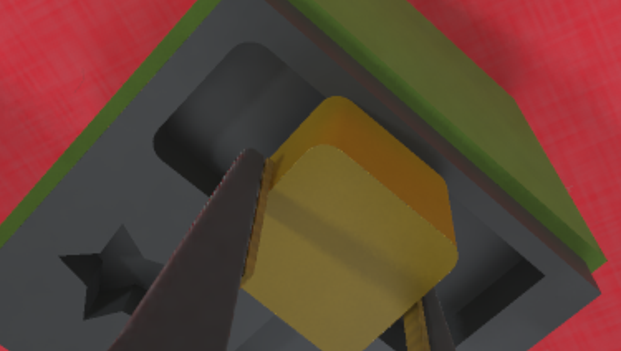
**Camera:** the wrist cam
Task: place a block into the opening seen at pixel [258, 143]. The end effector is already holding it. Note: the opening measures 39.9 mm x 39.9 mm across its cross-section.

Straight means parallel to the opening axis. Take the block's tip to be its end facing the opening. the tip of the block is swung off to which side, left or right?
right
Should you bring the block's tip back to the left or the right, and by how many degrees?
The left, 4°
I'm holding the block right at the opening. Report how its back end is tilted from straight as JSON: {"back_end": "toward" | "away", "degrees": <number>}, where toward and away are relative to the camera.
{"back_end": "toward", "degrees": 2}
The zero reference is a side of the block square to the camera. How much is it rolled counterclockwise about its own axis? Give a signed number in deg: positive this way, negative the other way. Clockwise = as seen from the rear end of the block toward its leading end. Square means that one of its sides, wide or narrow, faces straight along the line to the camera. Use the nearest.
-33
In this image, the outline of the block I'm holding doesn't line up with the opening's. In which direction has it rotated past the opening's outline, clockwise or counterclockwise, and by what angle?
Counterclockwise, 2°.
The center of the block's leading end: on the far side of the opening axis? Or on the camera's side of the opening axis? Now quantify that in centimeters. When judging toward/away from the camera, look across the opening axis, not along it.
0.81 cm to the far side
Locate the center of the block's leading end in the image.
(344, 191)
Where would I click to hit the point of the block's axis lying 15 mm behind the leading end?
(338, 226)
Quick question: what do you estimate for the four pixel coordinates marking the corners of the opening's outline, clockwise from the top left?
(248, 31), (375, 140), (267, 243), (142, 145)
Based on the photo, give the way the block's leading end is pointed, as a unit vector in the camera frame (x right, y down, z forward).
[0.09, -0.25, 0.96]
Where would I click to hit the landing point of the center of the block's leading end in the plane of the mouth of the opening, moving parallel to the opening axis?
(344, 188)
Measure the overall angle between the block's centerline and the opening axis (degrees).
4
